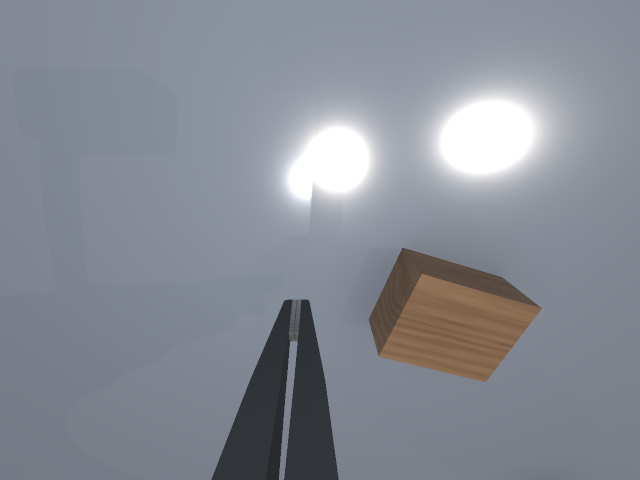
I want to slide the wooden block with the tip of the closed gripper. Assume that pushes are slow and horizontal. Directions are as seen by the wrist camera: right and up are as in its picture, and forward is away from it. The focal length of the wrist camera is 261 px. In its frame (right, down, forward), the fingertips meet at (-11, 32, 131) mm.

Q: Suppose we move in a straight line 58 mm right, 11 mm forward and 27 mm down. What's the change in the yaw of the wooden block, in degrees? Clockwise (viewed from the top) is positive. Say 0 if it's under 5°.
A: -20

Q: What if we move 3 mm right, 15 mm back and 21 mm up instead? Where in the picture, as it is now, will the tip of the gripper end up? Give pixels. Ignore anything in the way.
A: (300, 262)

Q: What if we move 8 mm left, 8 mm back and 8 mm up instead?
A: (279, 290)

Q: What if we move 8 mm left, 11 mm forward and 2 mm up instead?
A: (284, 294)

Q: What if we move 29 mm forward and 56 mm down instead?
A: (301, 383)

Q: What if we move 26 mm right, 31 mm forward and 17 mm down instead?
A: (343, 318)
